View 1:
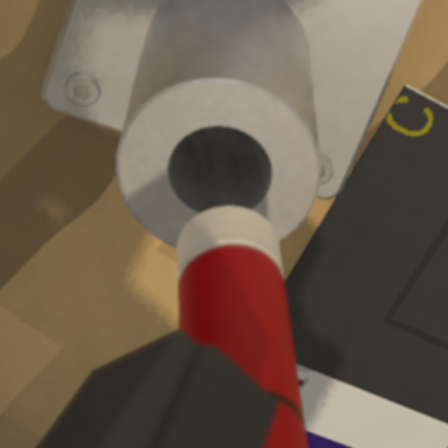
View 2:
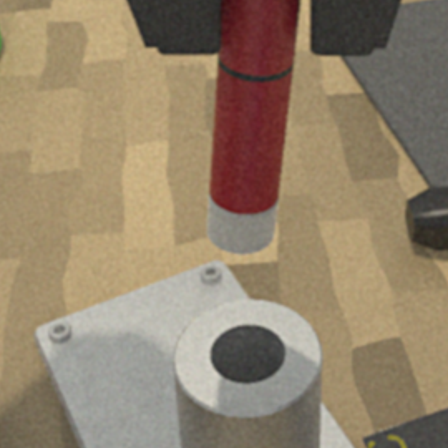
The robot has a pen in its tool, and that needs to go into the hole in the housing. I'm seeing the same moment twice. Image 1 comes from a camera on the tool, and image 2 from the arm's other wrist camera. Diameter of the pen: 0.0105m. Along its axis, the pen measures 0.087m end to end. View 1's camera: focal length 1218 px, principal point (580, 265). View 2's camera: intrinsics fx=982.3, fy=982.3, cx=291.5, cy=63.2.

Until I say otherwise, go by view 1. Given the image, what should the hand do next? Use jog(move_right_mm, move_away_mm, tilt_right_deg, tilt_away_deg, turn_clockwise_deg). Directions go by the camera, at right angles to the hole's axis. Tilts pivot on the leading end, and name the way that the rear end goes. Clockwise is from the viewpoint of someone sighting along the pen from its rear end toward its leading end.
jog(-1.3, 2.4, -4, -4, 0)
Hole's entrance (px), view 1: (220, 172)
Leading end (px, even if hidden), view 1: (228, 243)
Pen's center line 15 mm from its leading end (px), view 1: (234, 324)
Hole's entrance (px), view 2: (247, 353)
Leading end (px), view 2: (240, 235)
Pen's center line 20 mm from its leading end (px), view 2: (249, 130)
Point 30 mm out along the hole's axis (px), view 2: (243, 213)
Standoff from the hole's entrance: 23.4 mm
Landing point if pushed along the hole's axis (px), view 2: (244, 340)
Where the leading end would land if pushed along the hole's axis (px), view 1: (232, 155)
